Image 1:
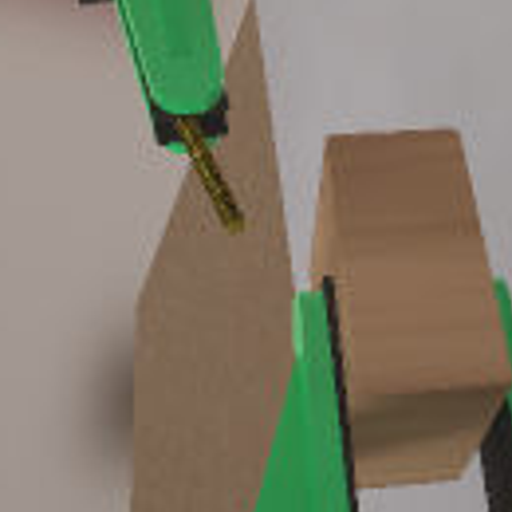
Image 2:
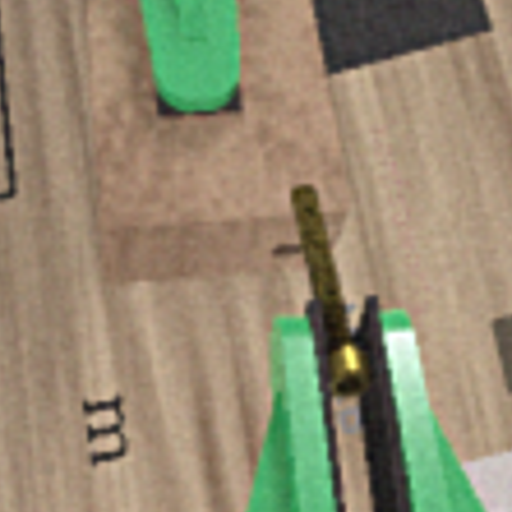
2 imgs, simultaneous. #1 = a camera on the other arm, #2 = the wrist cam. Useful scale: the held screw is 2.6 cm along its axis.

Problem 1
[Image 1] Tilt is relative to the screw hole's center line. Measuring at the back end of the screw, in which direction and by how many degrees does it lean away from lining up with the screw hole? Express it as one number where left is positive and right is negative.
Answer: +19°
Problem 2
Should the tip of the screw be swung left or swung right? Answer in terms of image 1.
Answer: It should be swung left.
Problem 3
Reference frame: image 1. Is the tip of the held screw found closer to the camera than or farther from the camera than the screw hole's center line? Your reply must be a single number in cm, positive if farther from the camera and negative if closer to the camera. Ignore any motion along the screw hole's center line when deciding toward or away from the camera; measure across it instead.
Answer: -0.3
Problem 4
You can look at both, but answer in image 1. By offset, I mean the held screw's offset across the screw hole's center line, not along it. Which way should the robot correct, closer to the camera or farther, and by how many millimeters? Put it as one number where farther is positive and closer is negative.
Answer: +3 mm
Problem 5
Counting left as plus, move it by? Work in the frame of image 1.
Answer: -17 mm
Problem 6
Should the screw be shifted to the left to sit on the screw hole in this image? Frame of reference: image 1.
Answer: No
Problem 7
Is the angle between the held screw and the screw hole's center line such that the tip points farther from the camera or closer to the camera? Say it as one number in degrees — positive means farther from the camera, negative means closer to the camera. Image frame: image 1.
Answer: 3
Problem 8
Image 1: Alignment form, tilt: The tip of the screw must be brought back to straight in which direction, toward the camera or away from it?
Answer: The tip must be brought back 3° toward the camera.
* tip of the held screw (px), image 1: [236, 228]
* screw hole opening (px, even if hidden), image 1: [368, 228]
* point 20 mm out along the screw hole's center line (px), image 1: [350, 109]
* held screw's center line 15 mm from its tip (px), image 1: [194, 142]
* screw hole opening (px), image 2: [286, 250]
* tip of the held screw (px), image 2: [302, 192]
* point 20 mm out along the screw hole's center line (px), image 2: [309, 409]
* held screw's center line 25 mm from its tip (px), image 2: [347, 377]
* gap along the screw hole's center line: 0.1 cm
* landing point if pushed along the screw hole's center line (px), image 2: [302, 188]
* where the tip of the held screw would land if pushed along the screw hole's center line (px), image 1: [236, 232]
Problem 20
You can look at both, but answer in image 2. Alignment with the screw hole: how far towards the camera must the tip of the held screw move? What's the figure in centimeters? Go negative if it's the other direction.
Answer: -1.7
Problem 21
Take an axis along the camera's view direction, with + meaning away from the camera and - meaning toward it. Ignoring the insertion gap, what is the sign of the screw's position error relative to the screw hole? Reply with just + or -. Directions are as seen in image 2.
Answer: -
